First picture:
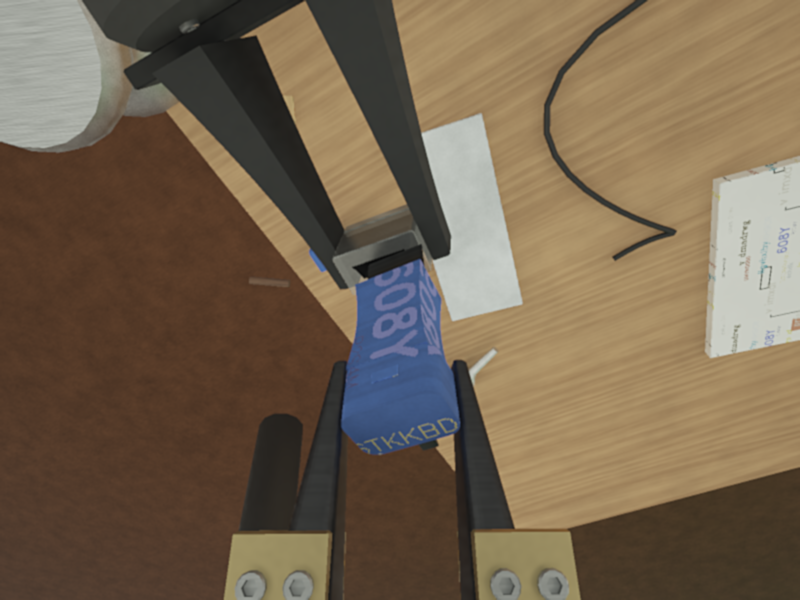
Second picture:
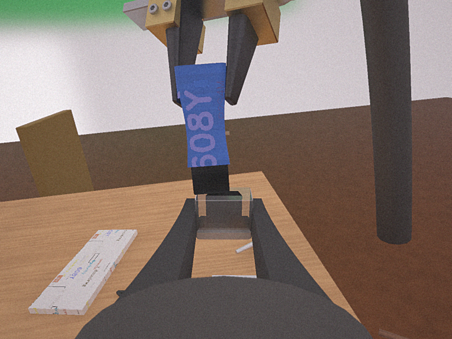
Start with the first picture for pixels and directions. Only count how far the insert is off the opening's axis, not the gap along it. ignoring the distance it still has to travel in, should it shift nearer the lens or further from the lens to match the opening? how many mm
further from the lens, 3.7 mm
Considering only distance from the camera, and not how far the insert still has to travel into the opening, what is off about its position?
It is too close to the camera
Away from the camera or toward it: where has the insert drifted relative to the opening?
Toward it
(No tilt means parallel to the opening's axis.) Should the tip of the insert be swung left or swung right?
It should be swung right.
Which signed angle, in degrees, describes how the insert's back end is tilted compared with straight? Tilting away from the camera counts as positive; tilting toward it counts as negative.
+2°
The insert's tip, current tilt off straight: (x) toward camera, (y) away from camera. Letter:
x
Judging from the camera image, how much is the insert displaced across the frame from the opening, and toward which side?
5.1 mm toward the right
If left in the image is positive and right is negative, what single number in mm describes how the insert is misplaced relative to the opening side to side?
-5.1 mm
